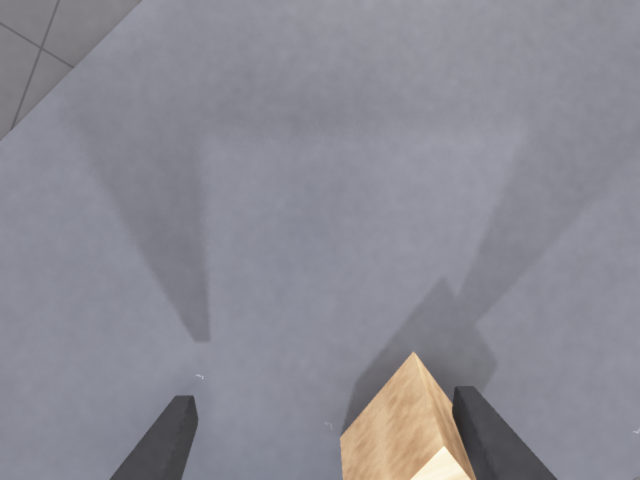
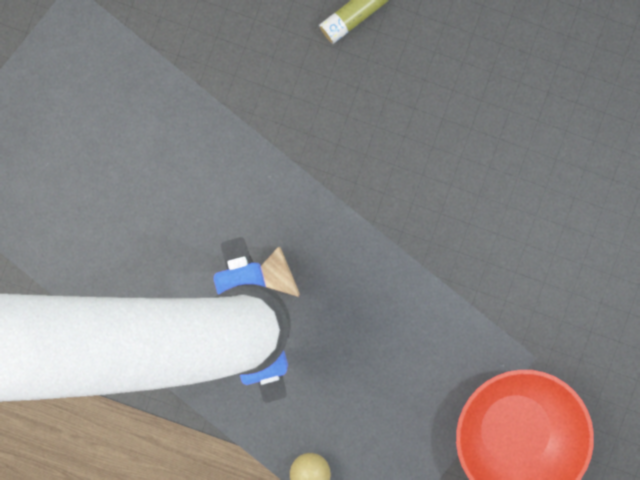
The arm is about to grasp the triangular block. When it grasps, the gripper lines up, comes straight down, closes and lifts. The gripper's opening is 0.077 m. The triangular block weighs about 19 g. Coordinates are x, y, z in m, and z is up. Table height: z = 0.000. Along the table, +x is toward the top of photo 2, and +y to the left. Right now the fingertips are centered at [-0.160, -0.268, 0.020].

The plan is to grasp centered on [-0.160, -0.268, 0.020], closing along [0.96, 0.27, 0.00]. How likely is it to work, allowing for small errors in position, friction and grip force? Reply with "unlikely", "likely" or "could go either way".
unlikely
